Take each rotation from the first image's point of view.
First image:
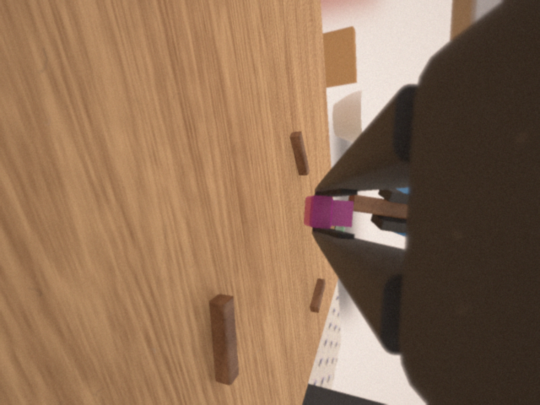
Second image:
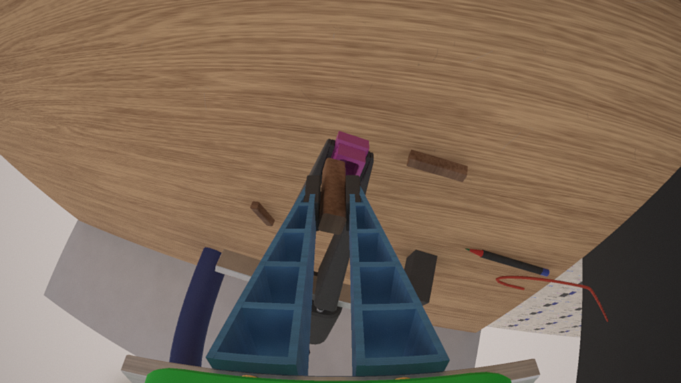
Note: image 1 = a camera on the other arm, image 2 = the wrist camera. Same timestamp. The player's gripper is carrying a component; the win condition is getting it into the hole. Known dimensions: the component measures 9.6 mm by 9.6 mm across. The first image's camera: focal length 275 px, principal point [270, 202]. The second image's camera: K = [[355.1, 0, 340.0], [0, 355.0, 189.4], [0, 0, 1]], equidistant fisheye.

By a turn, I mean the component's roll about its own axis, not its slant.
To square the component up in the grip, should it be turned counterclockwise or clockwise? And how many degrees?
clockwise, 16°
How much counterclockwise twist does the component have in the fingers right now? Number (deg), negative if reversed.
16
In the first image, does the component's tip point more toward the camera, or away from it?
toward
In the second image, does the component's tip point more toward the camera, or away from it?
away
